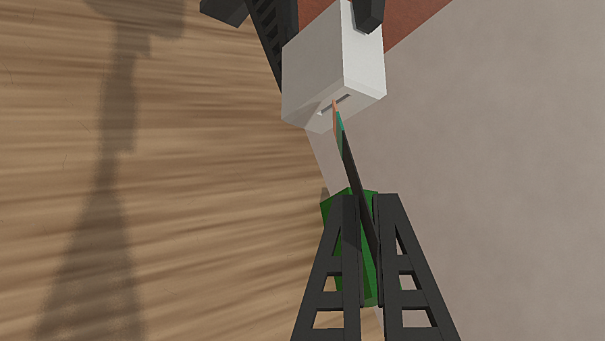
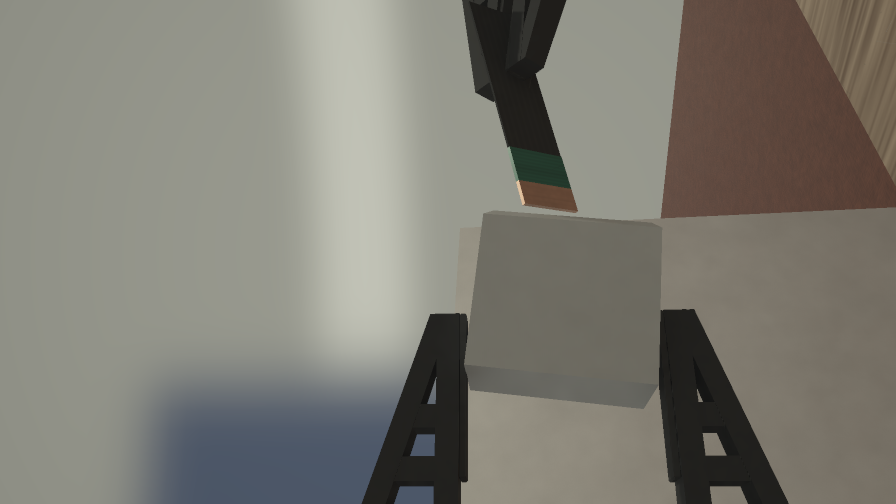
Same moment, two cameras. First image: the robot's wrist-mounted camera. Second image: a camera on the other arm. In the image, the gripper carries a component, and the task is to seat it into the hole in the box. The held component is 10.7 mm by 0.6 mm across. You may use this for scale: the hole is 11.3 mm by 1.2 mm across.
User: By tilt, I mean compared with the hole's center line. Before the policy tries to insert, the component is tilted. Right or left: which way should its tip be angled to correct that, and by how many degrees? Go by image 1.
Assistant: Right, 11.3 degrees

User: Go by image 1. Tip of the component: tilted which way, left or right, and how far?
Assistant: 11.3° to the left

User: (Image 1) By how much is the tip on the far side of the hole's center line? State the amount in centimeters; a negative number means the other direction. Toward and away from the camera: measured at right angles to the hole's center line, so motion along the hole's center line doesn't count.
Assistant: -0.01

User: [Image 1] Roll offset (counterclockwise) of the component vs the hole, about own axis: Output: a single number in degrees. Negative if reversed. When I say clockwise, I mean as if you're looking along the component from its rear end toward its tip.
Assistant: 38.2

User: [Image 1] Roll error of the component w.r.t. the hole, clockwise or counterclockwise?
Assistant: counterclockwise

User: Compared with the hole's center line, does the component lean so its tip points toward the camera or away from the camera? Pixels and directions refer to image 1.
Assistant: away
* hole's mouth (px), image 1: (333, 105)
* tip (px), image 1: (333, 115)
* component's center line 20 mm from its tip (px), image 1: (353, 179)
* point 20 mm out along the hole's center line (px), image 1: (336, 181)
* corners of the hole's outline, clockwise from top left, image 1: (317, 113), (347, 94), (351, 96), (321, 114)
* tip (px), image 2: (551, 208)
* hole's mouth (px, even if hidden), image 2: (549, 225)
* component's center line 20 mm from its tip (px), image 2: (519, 100)
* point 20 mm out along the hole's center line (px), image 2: (559, 114)
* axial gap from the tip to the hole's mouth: 0.29 cm
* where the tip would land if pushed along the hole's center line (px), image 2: (549, 225)
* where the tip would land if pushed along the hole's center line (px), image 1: (333, 104)
